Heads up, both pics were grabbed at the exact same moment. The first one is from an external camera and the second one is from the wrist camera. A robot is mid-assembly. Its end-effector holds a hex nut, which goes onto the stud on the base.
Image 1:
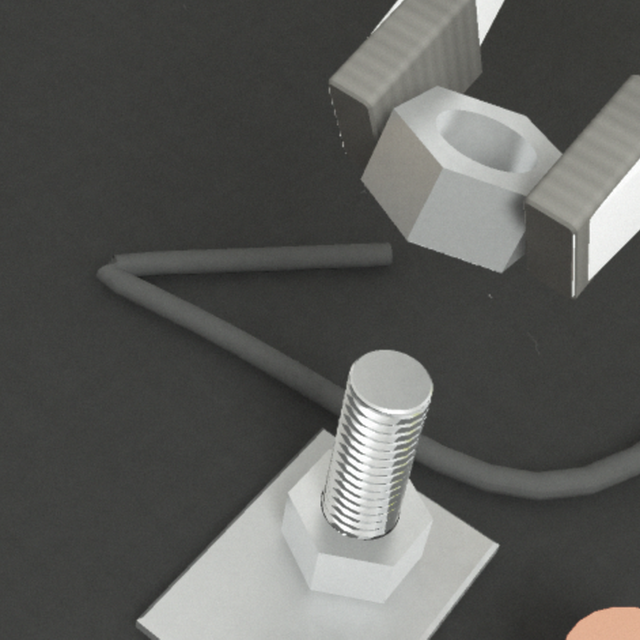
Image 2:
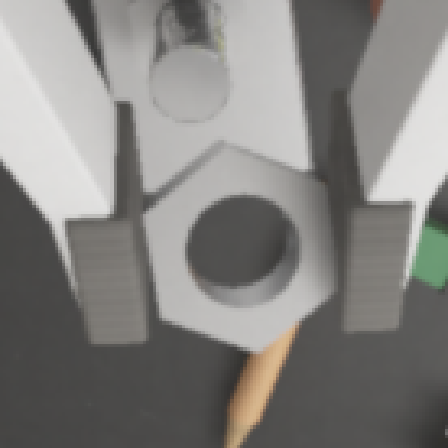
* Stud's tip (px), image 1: [391, 379]
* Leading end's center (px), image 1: [450, 211]
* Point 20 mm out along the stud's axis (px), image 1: [409, 305]
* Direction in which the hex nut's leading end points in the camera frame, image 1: [-0.28, 0.80, 0.52]
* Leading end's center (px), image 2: [234, 235]
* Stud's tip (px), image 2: [189, 86]
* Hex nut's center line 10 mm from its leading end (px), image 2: [240, 247]
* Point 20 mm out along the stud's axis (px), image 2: [189, 122]
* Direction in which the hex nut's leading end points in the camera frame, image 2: [-0.06, -0.21, 0.98]
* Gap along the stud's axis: 51 mm
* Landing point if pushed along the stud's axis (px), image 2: [226, 119]
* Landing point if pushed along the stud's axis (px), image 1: [395, 421]
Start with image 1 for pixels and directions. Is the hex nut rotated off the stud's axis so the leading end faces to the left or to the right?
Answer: Left
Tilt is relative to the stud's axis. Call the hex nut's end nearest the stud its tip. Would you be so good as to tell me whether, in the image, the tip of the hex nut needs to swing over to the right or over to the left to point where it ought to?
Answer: It needs to swing 11° over to the right.
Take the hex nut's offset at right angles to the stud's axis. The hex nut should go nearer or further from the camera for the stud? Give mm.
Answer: Further, 9 mm.
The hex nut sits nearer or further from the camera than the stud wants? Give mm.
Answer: Nearer, 9 mm.
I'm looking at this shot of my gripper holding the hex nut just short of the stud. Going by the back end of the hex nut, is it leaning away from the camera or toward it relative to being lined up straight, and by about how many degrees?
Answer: Away from the camera, 12°
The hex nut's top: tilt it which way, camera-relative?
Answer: Toward the camera.
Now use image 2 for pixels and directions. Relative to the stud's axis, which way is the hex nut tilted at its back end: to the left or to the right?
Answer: Right
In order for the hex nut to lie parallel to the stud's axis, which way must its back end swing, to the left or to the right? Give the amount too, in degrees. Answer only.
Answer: 4° left
